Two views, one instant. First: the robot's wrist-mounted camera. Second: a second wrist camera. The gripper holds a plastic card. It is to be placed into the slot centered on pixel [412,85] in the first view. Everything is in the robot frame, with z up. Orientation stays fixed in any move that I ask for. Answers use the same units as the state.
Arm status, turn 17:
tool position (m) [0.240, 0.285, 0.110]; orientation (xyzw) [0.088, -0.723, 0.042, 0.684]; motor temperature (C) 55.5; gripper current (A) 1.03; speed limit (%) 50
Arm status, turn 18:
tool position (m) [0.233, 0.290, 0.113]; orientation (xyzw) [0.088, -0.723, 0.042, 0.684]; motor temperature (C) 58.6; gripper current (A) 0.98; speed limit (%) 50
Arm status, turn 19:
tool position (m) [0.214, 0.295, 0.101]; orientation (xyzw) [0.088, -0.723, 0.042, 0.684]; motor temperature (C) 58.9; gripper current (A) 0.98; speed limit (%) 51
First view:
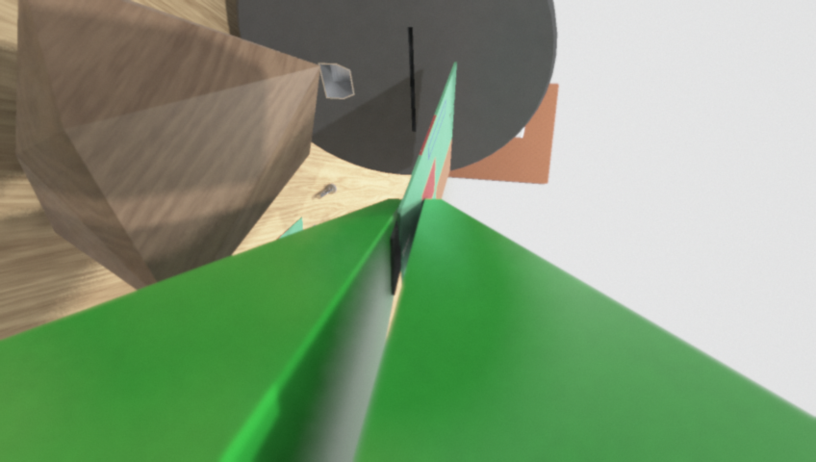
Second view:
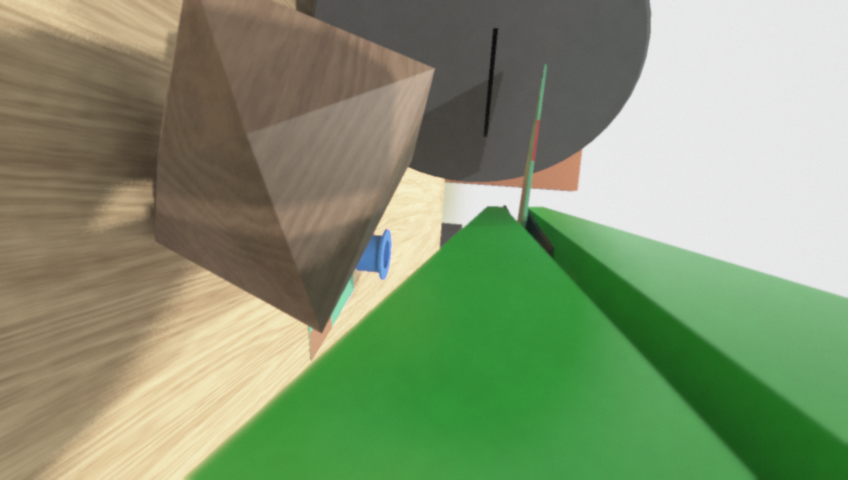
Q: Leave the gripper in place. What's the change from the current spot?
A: [0.000, 0.000, 0.000]

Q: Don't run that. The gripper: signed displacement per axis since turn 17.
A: [-0.026, 0.010, -0.009]

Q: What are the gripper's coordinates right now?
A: [0.214, 0.295, 0.101]
